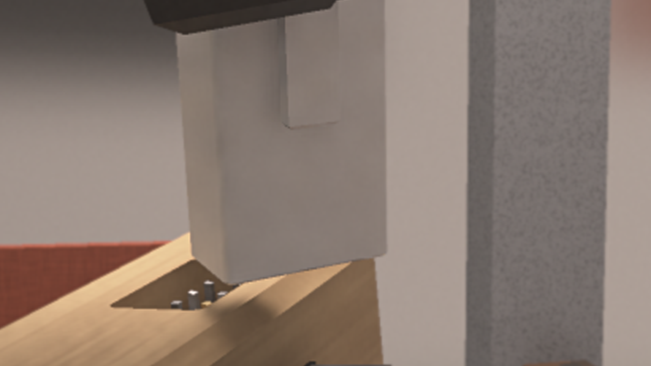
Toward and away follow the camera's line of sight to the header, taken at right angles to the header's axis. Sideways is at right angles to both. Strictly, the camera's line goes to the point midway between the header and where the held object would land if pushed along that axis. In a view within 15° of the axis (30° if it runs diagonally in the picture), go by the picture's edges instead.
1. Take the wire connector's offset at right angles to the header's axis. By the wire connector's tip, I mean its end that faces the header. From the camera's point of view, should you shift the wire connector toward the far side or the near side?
The far side
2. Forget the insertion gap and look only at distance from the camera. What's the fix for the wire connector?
Move it away from the camera.
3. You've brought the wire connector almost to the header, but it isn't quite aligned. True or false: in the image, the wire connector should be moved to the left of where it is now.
True
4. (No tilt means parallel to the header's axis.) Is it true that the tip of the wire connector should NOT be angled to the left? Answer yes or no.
yes
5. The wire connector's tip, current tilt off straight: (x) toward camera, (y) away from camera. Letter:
y
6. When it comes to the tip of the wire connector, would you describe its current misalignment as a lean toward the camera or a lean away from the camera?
Away
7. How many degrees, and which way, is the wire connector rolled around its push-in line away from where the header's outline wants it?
42° clockwise.
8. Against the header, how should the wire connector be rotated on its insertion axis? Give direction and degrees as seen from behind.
Anticlockwise 42°
